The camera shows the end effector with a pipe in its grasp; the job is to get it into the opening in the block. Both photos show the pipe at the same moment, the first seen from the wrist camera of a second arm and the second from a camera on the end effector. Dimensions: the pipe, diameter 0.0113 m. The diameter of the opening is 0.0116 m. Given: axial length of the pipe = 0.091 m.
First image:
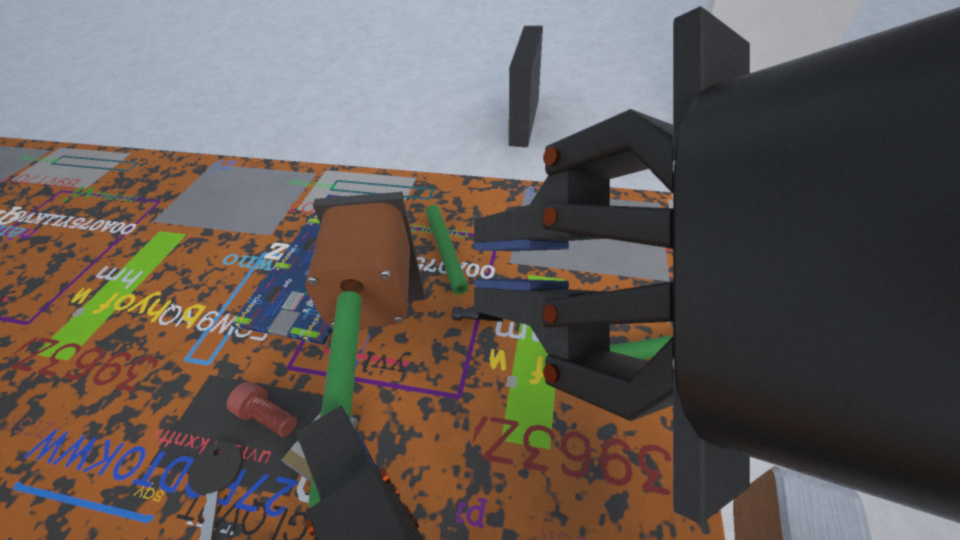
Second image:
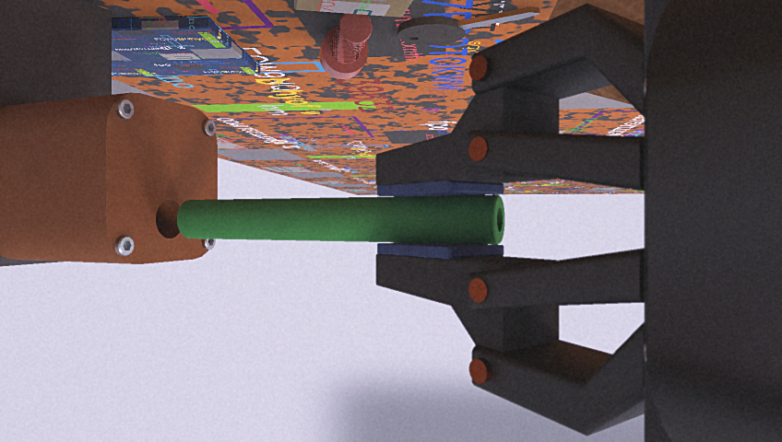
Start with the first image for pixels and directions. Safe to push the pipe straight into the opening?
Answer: Yes. It's lined up and straight, so push it straight in.
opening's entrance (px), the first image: (351, 286)
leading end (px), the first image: (349, 298)
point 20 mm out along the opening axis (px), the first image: (346, 319)
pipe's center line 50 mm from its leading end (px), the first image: (338, 394)
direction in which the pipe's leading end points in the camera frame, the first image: [-0.11, -0.73, 0.68]
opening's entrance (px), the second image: (170, 219)
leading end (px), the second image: (191, 219)
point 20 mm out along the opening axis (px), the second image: (225, 219)
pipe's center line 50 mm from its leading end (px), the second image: (342, 219)
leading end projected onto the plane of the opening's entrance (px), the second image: (170, 219)
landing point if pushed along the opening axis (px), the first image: (351, 286)
